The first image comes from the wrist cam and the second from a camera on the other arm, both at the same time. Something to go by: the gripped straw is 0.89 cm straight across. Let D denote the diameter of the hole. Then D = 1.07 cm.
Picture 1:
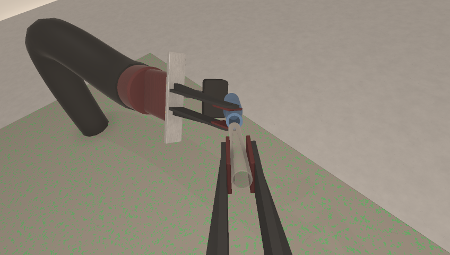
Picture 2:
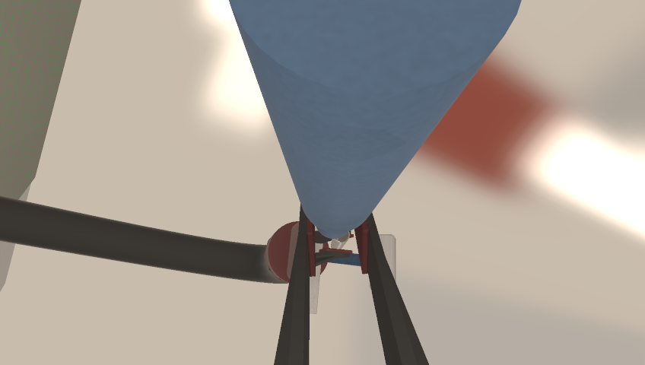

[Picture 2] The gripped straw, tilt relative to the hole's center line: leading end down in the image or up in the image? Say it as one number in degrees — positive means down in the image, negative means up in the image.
0
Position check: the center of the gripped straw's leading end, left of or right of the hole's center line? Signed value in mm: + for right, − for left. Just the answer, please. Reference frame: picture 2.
5
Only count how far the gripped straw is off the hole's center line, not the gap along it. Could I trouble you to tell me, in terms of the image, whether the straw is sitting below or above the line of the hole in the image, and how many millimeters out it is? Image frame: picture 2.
Below, 2 mm
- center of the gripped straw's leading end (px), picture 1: (234,128)
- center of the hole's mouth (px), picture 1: (234,121)
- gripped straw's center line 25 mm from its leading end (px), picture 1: (235,137)
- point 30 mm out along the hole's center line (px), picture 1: (235,129)
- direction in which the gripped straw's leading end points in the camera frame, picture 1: [0.00, -0.25, 0.97]
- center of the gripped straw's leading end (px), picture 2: (341,234)
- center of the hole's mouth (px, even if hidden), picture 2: (333,219)
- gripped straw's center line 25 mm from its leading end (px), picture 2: (339,238)
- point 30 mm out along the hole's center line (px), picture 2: (332,228)
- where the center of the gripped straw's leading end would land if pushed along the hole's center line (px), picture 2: (345,223)
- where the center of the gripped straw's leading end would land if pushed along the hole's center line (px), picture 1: (232,115)
